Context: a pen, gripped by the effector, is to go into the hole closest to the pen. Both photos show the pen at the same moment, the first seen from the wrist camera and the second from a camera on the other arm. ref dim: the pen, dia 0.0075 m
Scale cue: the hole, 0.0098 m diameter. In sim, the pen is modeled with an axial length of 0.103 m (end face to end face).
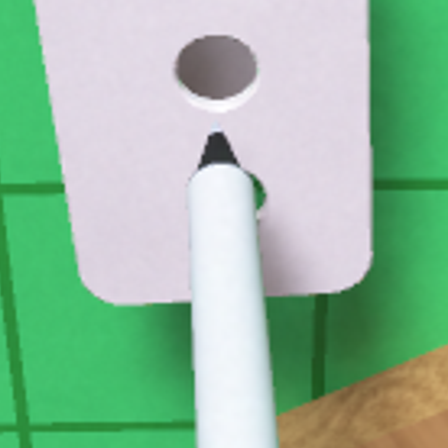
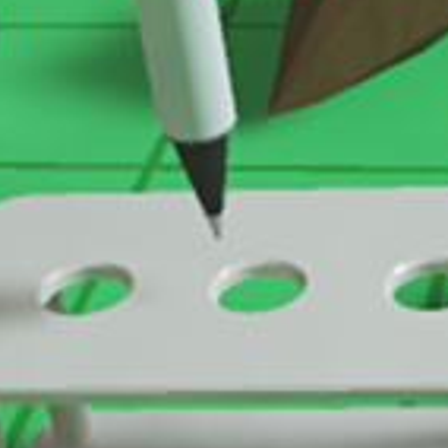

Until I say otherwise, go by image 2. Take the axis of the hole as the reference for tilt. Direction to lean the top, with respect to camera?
Away from the camera.
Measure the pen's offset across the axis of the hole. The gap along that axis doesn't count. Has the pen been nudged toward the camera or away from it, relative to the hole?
Away from it
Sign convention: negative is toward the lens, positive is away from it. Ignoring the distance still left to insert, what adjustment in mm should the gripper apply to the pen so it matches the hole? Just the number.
-1.2
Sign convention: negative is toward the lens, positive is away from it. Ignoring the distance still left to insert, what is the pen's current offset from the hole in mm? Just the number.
1.2
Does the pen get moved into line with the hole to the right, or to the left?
right
